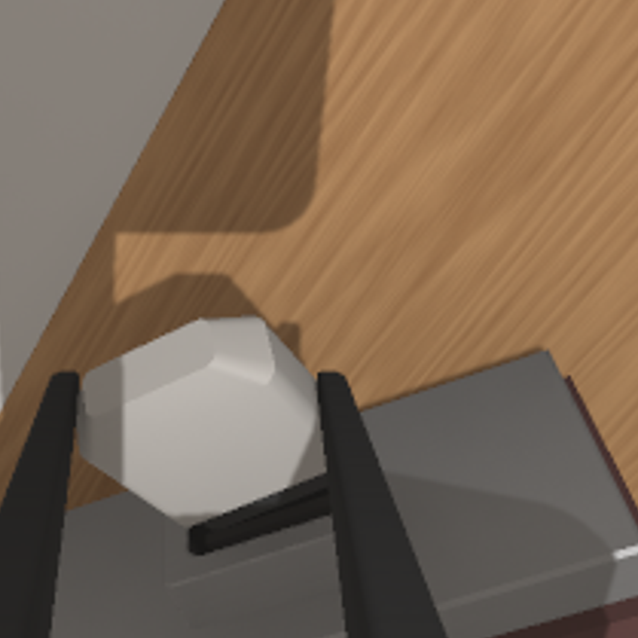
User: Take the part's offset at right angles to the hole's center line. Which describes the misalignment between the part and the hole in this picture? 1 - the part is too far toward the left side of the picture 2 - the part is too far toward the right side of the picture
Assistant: 2
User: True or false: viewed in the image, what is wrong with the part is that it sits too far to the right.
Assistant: True
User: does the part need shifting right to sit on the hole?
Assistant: no
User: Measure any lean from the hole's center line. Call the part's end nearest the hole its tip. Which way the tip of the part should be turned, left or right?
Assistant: It should be turned to the left.
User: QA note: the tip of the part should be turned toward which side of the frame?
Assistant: Left
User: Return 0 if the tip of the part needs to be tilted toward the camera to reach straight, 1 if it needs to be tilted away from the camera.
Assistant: 0
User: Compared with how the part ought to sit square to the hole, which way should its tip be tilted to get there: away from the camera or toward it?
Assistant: Toward it
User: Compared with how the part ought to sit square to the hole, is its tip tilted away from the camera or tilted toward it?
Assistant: Away from the camera
